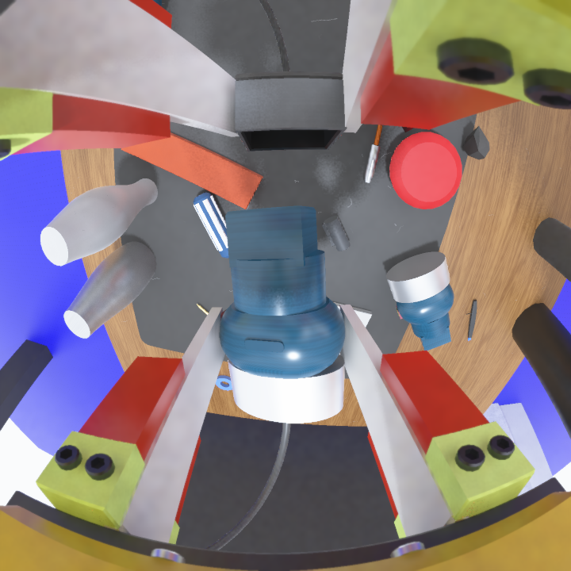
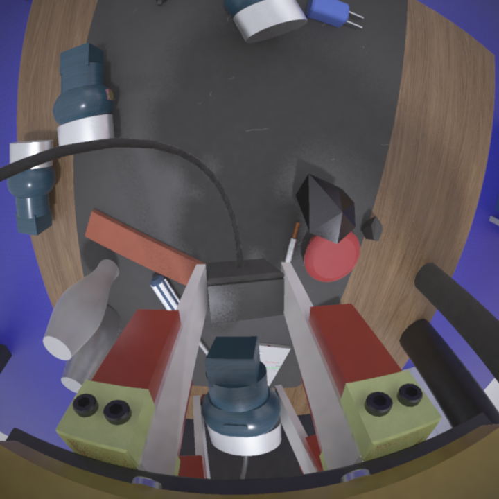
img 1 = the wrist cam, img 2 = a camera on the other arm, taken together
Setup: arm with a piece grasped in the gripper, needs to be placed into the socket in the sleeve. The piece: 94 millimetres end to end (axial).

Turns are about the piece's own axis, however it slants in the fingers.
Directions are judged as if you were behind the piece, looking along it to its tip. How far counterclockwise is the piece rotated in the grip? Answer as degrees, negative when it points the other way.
+17
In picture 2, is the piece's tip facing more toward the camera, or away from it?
toward
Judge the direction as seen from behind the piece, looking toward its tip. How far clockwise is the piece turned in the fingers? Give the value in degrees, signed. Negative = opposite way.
-17
